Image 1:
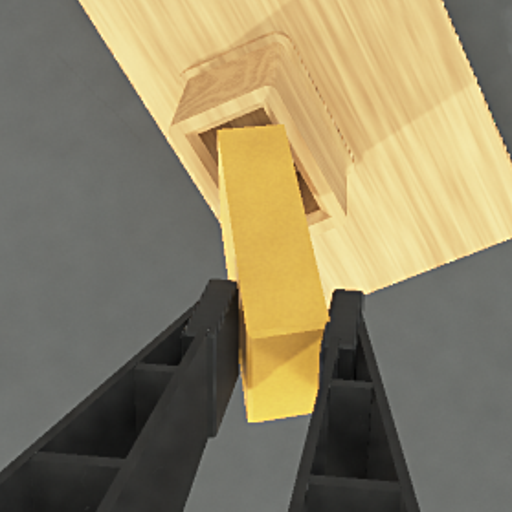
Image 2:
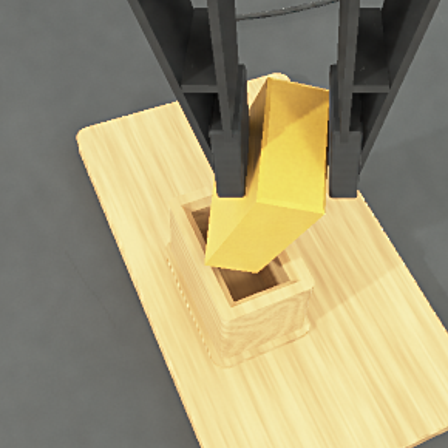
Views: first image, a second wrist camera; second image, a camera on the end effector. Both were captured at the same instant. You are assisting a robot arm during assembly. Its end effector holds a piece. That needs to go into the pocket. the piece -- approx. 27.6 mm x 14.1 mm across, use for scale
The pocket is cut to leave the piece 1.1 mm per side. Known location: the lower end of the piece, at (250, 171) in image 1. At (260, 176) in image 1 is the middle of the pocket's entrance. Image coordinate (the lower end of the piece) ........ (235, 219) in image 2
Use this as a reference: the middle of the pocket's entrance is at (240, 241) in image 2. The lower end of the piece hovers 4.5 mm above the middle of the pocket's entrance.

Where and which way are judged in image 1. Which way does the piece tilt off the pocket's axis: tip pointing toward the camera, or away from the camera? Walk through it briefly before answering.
Tip at (250, 171)
50 mm back along its center line: (284, 359)
If it were straight, that would be at (223, 315)
The difference has a component of 45.1 px away from the camera
At about 4.45 px/mm, that's 45.1 / 4.45 = 10.1 mm
Its tail end leans asin(10.1 / 50) = 12° that way, so its tip points toward the camera
Answer: toward
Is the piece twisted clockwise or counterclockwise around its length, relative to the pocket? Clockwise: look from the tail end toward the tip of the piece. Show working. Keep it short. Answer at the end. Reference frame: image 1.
Across its tip, its midline runs from (222, 174) to (278, 168)
Matched to the pocket, that would run from (225, 182) to (275, 159)
So it's rolled about 27° clockwise
Answer: clockwise
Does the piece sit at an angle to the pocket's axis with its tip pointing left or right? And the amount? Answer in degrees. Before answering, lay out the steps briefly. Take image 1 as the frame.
Tip at (250, 171)
50 mm back along its center line: (284, 359)
If it were straight, that would be at (223, 315)
The difference has a component of 68.8 px right
At about 5.71 px/mm, that's 68.8 / 5.71 = 12.0 mm
Its tail end leans asin(12.0 / 50) = 14° that way, so its tip points left
Answer: 14 deg left
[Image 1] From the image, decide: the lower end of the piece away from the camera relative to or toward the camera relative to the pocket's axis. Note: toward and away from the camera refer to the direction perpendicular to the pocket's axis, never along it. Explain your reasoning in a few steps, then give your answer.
Image 1: tip at (250, 171), pocket at (260, 176)
Image 2: tip at (235, 219), pocket at (240, 241)
Let g be the gap along the axis, d the offset away from image 1's camera, and s the offset to the right in image 1
s ≈ -2.3 mm
In image 1 it looks -0.9 mm out along the axis: 0.51 g + 0.86 d + 0.01 s = -0.9
In image 2 it looks 5.7 mm out along the axis: 0.51 g - 0.85 d - 0.11 s = 5.7
Solving: g = 4.5 mm, d = -3.7 mm
Answer: toward
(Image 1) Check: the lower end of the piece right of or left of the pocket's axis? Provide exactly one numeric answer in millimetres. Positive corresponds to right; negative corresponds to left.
-2.3
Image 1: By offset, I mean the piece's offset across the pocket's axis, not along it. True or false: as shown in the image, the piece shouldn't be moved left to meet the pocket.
True
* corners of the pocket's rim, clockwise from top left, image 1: (196, 138), (262, 110), (320, 213), (258, 238)
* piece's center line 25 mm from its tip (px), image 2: (259, 189)
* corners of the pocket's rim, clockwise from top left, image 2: (190, 208), (245, 190), (291, 276), (234, 298)
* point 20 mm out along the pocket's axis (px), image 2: (243, 200)
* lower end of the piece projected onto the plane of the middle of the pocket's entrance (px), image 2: (234, 228)
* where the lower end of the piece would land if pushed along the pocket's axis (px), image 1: (252, 161)
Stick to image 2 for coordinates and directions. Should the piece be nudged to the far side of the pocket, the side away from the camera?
No
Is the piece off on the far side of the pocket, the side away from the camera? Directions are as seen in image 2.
Yes
